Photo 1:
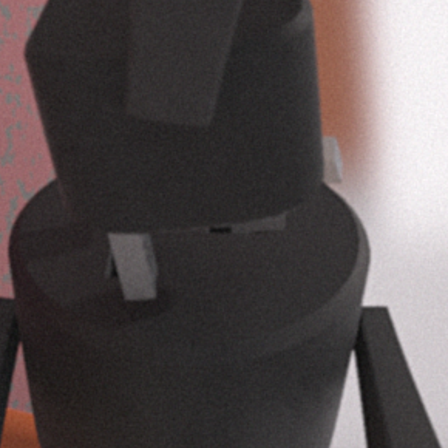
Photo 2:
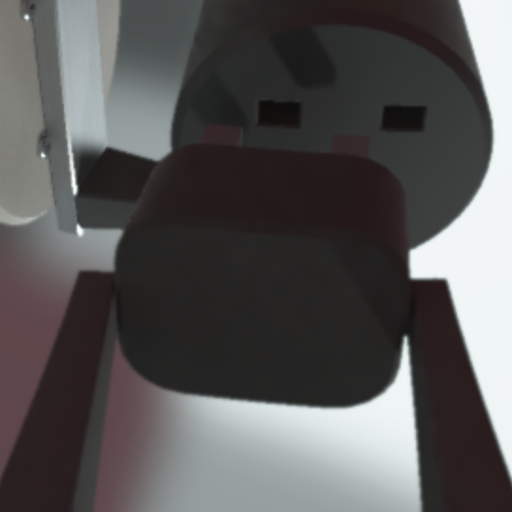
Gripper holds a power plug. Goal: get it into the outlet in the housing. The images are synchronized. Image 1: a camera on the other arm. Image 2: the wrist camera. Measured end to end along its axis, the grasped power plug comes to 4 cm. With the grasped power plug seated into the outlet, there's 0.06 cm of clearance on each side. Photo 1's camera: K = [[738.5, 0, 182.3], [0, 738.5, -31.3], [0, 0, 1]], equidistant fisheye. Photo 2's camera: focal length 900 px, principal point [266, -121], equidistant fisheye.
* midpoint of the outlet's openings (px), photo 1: [190, 222]
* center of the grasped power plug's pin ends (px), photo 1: [209, 231]
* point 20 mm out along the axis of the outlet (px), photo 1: [193, 116]
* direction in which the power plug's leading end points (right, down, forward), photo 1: [0.14, 0.93, 0.33]
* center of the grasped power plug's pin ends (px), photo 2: [285, 186]
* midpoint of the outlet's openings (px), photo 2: [337, 159]
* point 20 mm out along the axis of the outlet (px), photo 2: [338, 232]
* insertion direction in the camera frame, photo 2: [0.06, -0.33, 0.94]
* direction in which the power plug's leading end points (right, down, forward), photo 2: [0.11, -0.18, 0.98]
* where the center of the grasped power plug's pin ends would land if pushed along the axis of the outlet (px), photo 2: [286, 169]
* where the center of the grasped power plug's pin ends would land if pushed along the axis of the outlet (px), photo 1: [208, 256]
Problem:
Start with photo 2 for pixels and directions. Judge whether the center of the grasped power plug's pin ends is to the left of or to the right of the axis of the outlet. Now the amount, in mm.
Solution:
9.3 mm left
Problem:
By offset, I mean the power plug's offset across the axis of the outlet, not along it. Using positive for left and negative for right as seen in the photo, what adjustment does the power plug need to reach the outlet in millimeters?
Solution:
-9.3 mm
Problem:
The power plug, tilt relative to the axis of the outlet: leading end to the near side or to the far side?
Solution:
far side
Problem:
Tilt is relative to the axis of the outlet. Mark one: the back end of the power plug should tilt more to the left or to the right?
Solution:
right
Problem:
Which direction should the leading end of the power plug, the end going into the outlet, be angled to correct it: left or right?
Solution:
left
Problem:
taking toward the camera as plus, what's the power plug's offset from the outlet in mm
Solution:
-2.6 mm
